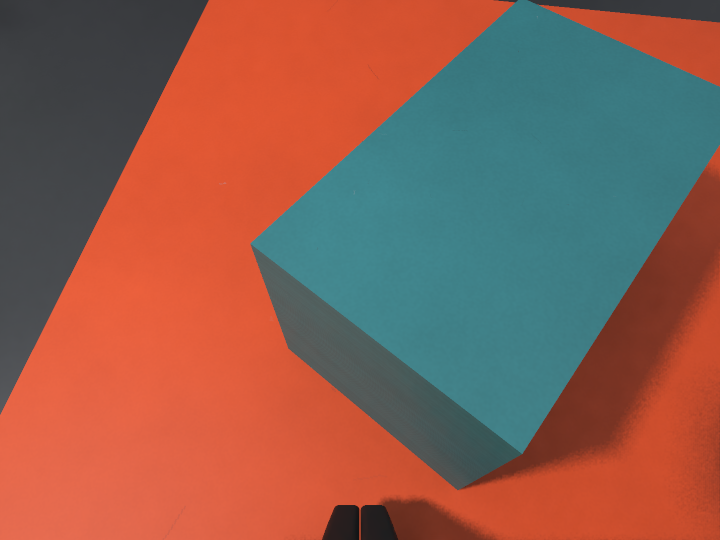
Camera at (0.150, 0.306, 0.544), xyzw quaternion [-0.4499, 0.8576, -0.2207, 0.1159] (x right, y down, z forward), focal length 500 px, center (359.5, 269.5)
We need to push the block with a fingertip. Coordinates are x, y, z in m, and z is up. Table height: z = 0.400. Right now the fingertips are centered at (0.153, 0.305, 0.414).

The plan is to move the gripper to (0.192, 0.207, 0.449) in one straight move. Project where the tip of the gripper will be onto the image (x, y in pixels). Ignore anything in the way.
(588, 138)

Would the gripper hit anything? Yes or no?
Yes

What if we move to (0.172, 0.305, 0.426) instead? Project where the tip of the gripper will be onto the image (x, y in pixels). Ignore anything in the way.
(311, 450)
